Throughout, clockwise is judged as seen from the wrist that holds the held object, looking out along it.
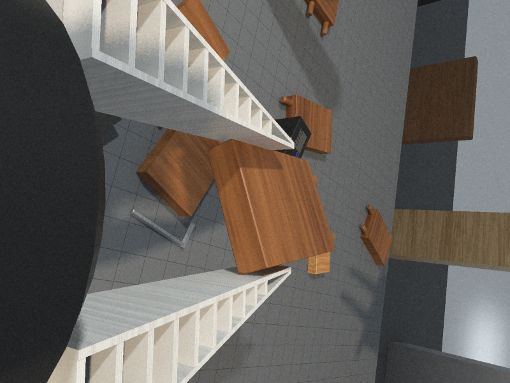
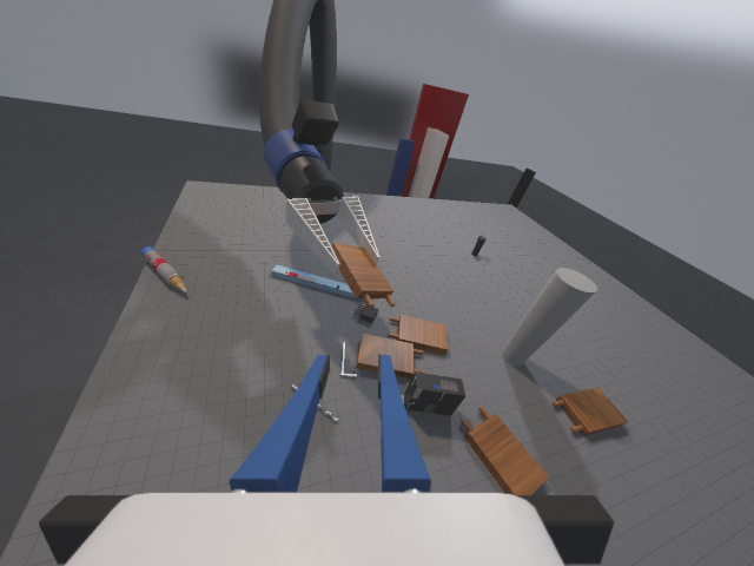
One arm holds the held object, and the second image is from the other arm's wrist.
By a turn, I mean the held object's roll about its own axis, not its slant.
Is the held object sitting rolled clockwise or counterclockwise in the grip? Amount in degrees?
counterclockwise, 19°
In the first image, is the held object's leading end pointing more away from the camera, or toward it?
away
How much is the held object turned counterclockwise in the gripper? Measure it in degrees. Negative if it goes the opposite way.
19
